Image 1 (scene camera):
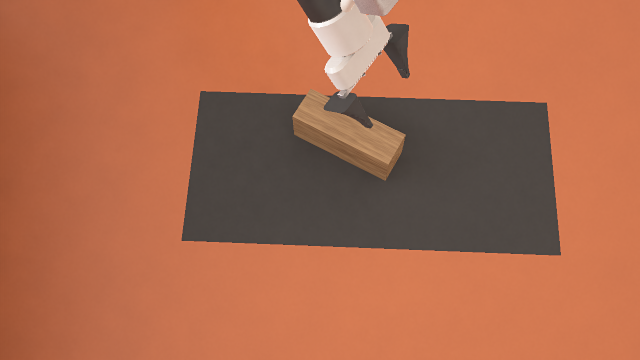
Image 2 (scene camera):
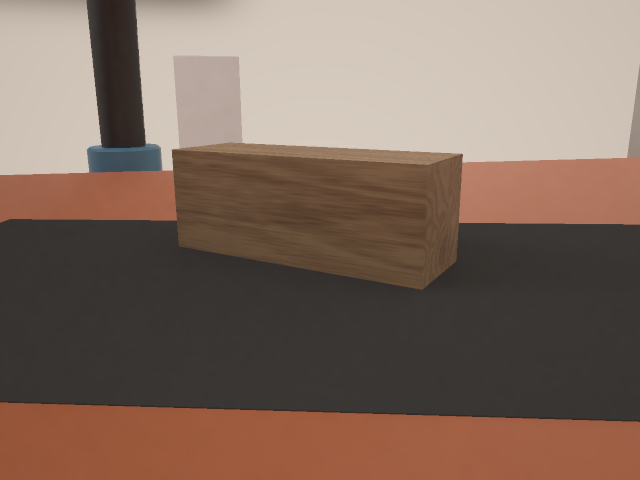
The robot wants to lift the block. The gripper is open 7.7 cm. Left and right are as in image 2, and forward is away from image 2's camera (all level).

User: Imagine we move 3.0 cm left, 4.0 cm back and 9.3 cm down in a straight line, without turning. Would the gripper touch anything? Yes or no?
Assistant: Yes
